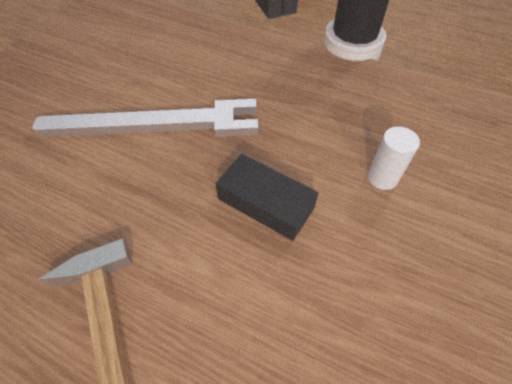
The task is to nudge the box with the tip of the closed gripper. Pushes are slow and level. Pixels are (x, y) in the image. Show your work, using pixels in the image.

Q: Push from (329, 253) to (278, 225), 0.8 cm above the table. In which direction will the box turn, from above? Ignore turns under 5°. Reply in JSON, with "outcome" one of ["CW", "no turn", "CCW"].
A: Center of mass: (266, 195)
Looking along the push, its line passes 2.0 cm left of the center of mass.
Pushing on the left turns it clockwise.
Answer: {"outcome": "CW"}
